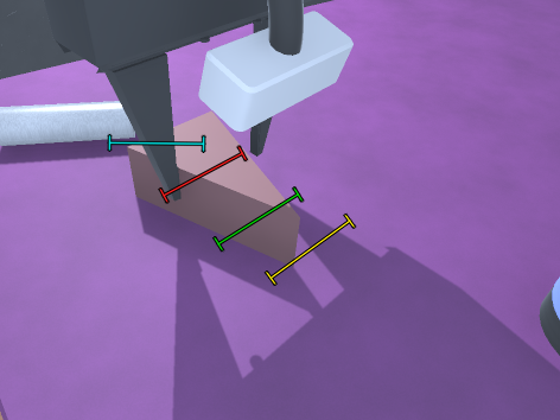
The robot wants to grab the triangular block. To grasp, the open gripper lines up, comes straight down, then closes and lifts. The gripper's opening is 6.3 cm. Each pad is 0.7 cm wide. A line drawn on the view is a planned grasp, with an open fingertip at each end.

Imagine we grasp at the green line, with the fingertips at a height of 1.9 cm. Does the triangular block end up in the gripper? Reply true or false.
true
